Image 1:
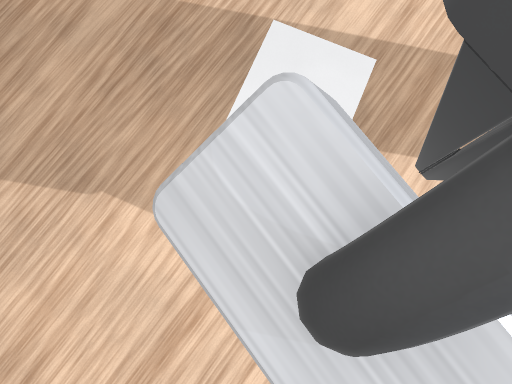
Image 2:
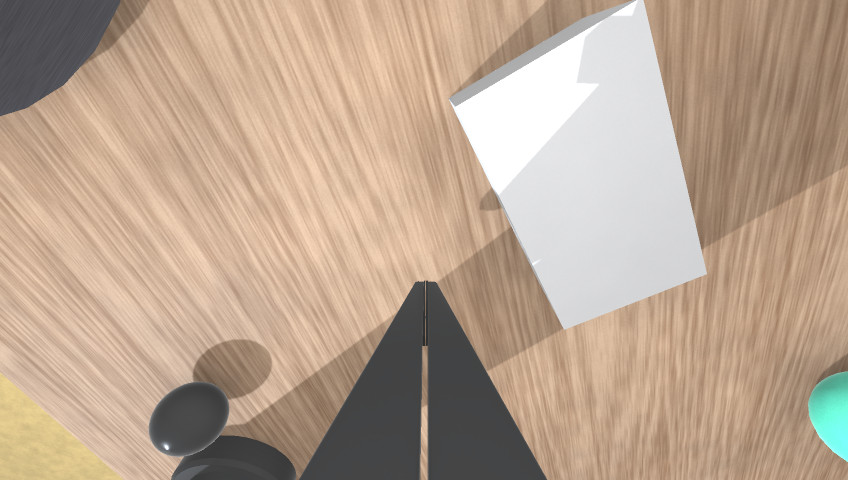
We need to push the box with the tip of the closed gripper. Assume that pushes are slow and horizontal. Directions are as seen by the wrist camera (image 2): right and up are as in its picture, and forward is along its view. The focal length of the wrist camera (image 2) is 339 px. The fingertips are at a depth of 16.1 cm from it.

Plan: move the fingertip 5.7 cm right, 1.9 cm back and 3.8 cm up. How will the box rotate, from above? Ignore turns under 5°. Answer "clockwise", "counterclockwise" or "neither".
neither

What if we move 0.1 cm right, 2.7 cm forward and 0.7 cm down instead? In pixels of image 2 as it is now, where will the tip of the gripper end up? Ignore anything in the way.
(427, 290)

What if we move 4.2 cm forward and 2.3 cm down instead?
(425, 314)
